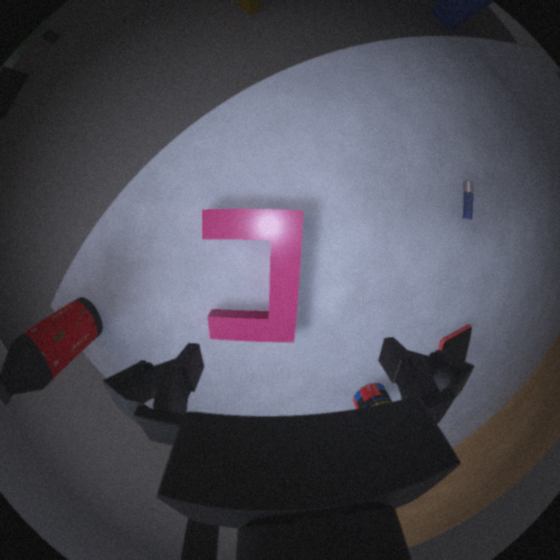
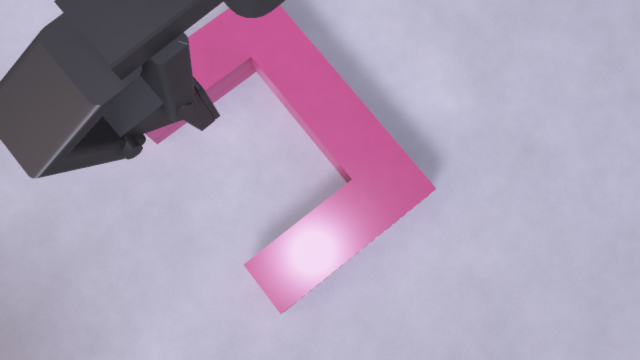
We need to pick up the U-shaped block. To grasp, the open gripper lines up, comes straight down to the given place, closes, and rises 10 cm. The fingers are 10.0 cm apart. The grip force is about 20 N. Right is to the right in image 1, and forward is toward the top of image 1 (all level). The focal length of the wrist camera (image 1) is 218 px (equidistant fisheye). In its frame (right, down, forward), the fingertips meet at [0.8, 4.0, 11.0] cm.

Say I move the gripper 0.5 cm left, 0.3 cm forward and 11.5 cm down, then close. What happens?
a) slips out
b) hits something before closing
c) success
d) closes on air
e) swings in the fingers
c

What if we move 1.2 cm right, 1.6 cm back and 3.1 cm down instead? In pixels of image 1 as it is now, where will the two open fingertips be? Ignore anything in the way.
[235, 347] and [373, 341]

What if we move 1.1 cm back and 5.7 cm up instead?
[175, 457] and [420, 441]

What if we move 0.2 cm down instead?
[203, 353] and [379, 347]

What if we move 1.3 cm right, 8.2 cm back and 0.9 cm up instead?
[239, 445] and [371, 435]
